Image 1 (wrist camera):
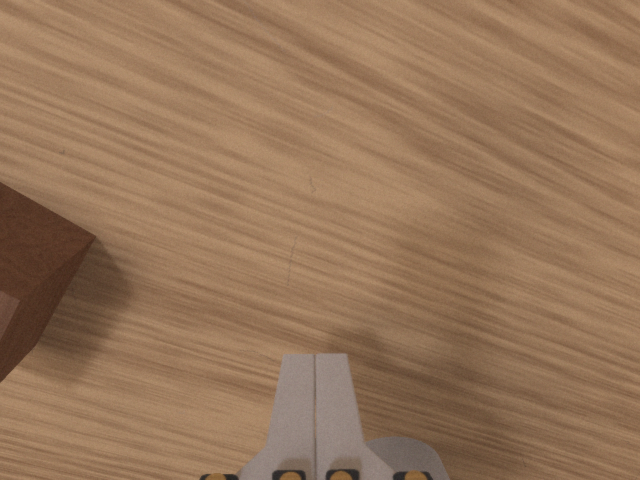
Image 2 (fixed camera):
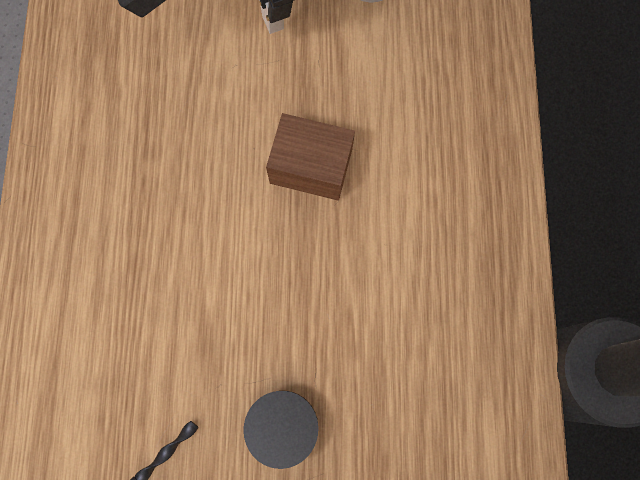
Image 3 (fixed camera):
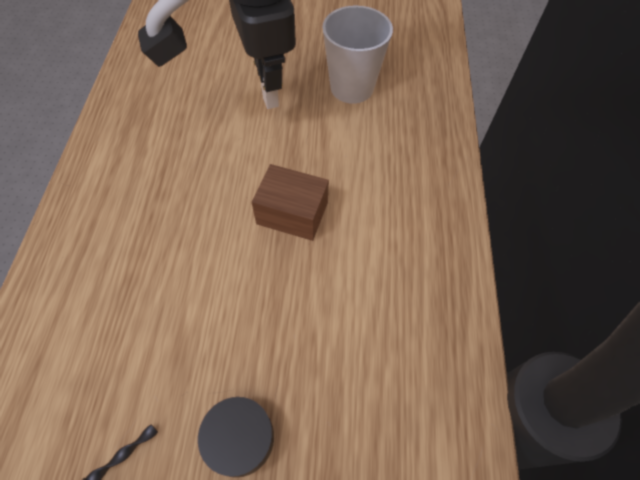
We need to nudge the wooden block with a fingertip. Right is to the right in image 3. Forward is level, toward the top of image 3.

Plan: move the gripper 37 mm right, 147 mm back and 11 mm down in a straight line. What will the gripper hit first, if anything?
The wooden block
